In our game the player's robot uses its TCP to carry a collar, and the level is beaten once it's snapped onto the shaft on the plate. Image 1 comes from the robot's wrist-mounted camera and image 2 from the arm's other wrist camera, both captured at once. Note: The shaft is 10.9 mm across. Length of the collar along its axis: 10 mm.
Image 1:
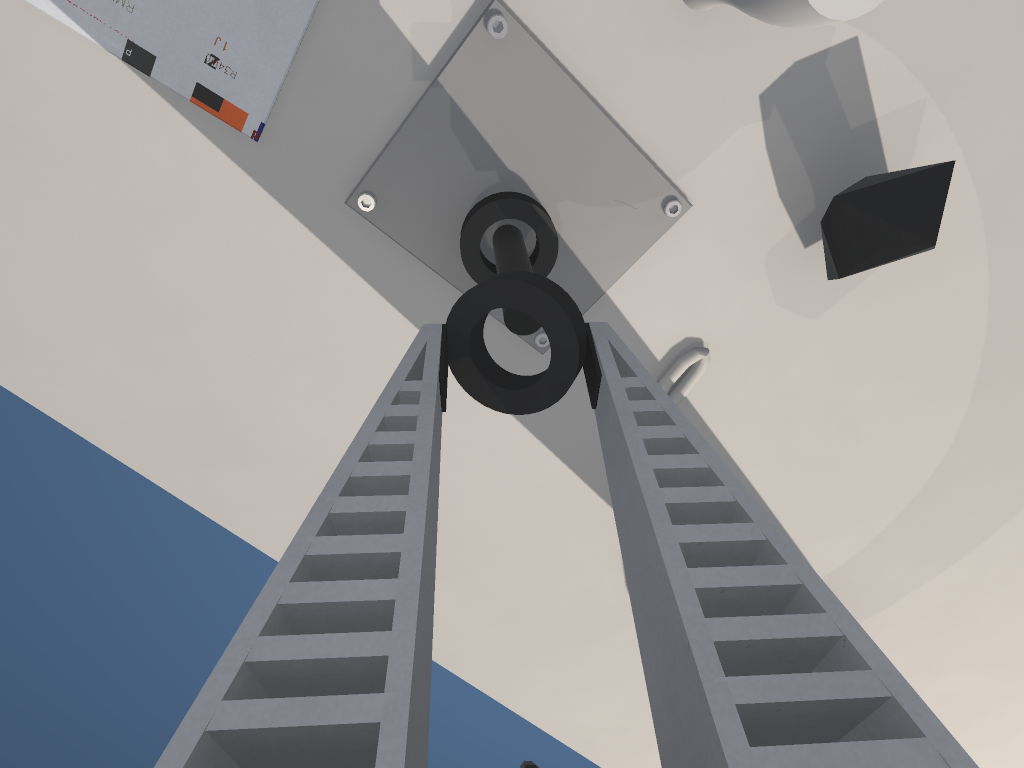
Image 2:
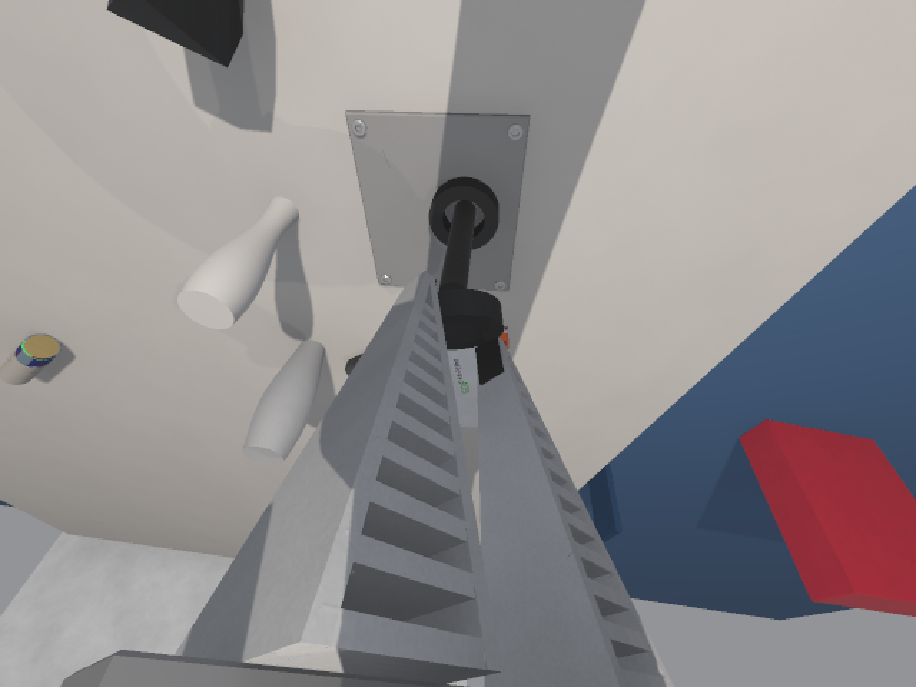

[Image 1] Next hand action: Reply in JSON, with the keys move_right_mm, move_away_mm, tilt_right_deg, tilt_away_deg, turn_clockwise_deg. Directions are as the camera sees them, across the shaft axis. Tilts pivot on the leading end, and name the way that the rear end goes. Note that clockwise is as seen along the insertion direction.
{"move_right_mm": 1.8, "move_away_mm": -1.0, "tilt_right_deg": 21, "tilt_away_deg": 13, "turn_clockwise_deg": 0}
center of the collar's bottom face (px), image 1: [521, 337]
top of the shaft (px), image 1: [524, 317]
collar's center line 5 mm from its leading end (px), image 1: [515, 343]
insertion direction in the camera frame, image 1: [-0.08, -0.53, 0.85]
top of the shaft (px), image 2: [452, 293]
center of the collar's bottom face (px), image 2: [455, 310]
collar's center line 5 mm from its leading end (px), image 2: [456, 322]
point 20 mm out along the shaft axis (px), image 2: [446, 330]
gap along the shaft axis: 9.0 mm
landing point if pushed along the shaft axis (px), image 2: [457, 294]
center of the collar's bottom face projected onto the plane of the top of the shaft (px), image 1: [518, 321]
